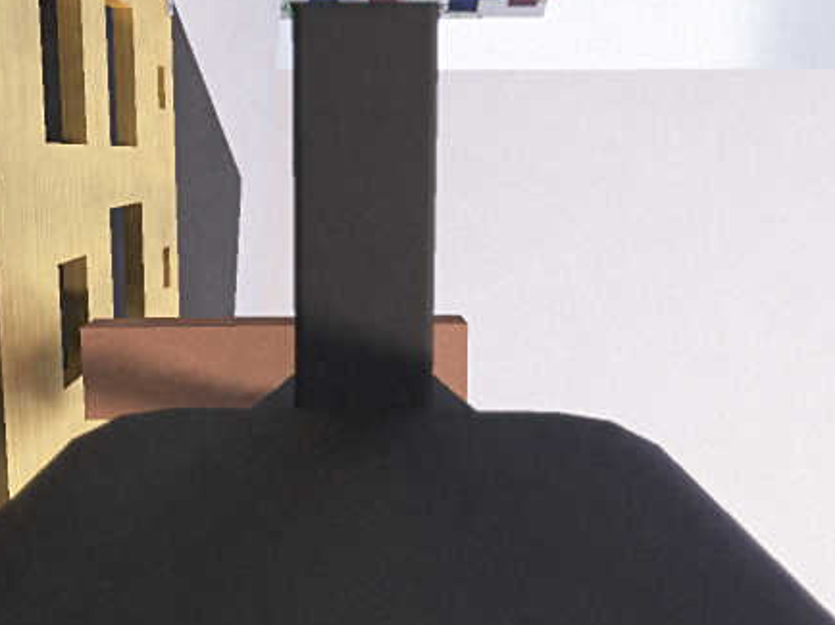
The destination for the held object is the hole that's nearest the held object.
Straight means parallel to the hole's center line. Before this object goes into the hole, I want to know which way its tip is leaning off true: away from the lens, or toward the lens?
Toward the lens

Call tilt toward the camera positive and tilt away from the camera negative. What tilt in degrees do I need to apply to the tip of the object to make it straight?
-2°

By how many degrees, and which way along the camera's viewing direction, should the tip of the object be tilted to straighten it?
2° away from the camera

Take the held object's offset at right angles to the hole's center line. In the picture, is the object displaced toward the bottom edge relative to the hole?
Yes

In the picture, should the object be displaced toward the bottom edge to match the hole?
No

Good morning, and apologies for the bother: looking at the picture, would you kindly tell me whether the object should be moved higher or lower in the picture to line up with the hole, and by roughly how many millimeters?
Higher, by 9.7 mm
